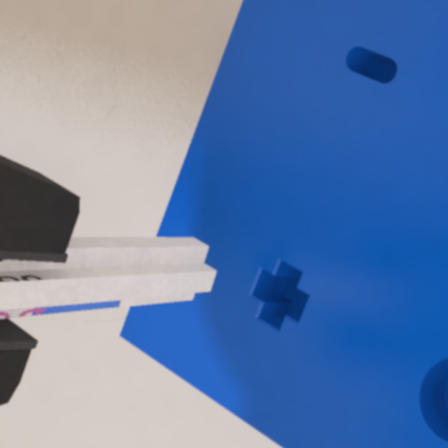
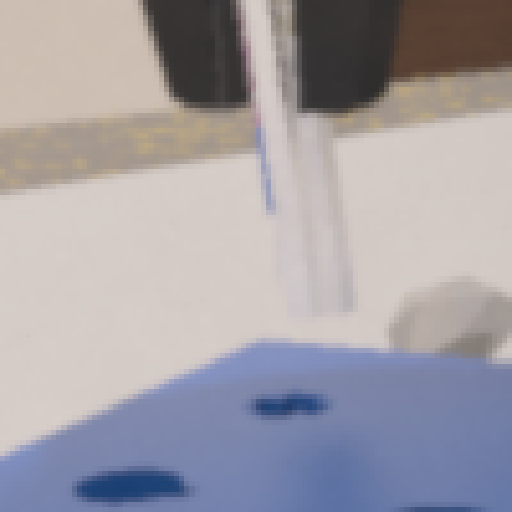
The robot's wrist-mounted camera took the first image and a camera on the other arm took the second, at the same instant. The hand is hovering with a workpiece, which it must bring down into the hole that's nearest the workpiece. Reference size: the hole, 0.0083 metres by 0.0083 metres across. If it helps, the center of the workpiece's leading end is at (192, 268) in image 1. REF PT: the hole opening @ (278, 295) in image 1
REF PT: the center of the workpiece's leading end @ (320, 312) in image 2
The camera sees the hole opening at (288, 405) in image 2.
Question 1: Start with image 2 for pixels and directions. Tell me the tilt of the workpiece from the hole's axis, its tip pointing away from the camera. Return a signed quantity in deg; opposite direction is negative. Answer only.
-2.8
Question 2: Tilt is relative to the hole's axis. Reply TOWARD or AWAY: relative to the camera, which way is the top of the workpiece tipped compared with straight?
AWAY
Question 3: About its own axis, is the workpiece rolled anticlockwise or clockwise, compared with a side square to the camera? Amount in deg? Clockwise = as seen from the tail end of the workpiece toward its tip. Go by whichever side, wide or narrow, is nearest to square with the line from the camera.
Can't tell exactly from this view: probably between 53.0° clockwise and 19.0° clockwise. I'd look again from closer, or from another side.
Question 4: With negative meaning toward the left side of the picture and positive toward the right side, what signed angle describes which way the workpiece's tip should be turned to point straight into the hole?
-4.5°
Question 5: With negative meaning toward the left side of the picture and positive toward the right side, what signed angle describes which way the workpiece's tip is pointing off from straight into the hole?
+4.5°
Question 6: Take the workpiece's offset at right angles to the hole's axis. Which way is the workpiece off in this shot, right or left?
It's off to the right.
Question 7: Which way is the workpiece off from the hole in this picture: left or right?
right
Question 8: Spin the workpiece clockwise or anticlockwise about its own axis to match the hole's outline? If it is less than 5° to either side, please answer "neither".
neither
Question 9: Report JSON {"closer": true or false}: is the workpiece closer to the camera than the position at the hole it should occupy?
{"closer": false}
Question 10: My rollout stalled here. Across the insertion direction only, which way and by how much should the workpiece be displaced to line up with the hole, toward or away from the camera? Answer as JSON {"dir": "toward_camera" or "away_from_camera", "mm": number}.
{"dir": "toward_camera", "mm": 6.6}
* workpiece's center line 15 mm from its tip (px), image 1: (83, 274)
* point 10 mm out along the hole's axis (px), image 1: (224, 294)
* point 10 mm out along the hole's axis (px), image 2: (281, 308)
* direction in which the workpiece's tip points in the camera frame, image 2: [0.11, 0.94, 0.32]
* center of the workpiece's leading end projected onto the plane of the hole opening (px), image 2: (325, 385)
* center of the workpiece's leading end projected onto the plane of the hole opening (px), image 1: (236, 271)
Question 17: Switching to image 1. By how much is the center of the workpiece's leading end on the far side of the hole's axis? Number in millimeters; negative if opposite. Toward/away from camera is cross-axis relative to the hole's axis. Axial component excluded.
7.1
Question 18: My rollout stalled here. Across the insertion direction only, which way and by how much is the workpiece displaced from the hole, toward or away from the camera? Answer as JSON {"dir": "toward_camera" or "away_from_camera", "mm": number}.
{"dir": "away_from_camera", "mm": 7.1}
